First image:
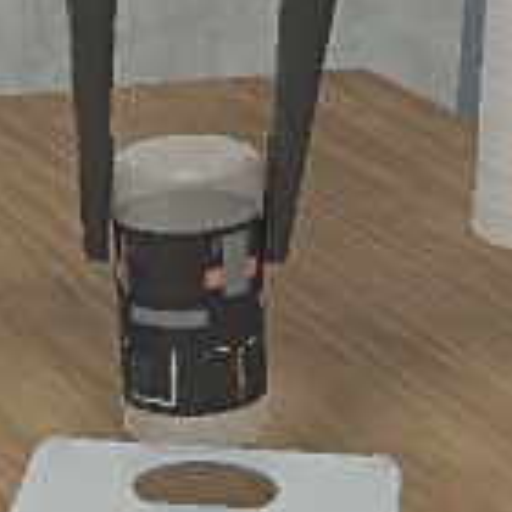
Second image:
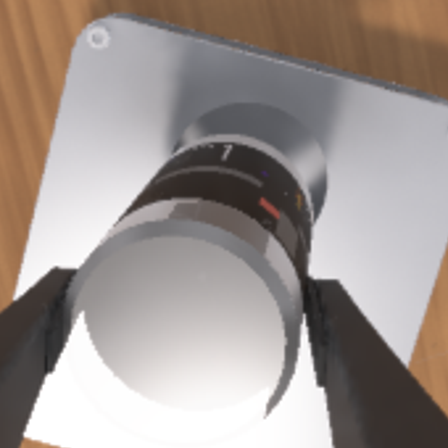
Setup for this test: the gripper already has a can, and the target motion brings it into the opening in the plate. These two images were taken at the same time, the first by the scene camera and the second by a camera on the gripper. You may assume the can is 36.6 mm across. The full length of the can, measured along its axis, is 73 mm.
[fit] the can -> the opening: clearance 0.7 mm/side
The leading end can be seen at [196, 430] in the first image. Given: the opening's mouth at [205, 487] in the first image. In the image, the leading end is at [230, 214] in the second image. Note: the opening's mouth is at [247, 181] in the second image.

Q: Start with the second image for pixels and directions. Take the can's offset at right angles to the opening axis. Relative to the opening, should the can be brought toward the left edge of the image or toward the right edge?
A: It should be brought toward the right edge.

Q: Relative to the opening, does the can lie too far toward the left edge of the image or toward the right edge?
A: It lies too far toward the left edge.

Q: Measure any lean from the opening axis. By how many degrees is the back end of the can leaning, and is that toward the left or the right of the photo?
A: 4°, toward the left.

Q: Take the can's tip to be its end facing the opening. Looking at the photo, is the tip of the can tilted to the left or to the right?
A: To the right.

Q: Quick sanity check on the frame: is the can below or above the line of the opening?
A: Below

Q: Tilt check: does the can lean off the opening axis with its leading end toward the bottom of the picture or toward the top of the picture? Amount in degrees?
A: 0 deg

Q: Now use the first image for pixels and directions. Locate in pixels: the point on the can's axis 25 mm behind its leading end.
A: [192, 338]

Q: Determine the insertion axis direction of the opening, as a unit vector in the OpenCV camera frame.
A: [-0.01, 0.93, 0.38]

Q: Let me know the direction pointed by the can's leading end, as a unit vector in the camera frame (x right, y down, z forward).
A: [0.06, 0.92, 0.39]

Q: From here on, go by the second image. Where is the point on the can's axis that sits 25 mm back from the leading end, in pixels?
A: [216, 247]

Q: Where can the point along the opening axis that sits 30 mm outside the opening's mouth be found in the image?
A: [244, 214]

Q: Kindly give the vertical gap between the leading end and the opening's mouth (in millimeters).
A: 17.2

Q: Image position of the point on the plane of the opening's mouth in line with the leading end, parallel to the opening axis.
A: [232, 195]

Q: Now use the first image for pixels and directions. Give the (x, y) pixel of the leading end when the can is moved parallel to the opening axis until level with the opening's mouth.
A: [194, 493]
